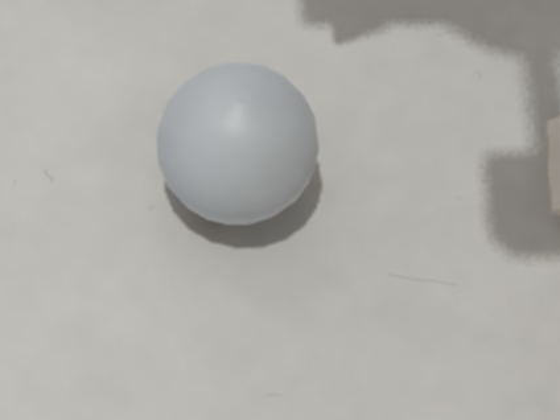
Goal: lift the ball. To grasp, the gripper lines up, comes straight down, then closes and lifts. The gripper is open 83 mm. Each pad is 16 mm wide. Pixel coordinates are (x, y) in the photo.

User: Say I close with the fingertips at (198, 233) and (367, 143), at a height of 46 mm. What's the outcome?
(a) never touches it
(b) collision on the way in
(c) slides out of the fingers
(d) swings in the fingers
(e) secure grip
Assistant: c
